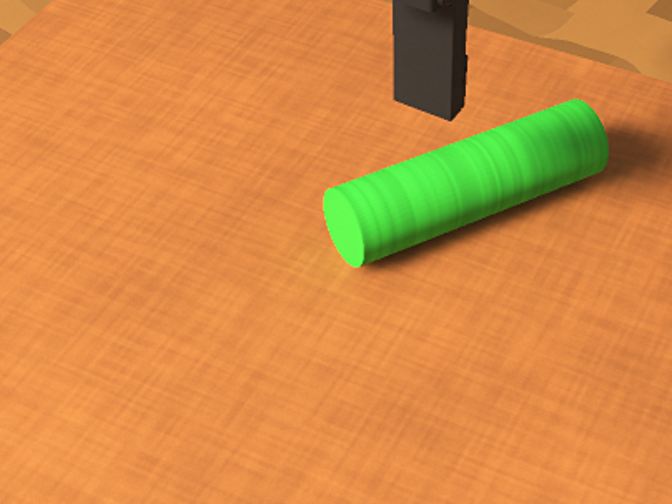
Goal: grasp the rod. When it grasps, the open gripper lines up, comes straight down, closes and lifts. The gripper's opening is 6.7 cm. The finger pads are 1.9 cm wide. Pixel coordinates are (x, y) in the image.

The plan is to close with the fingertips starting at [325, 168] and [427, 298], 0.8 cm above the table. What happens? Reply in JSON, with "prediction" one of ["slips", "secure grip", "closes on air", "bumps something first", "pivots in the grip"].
{"prediction": "secure grip"}
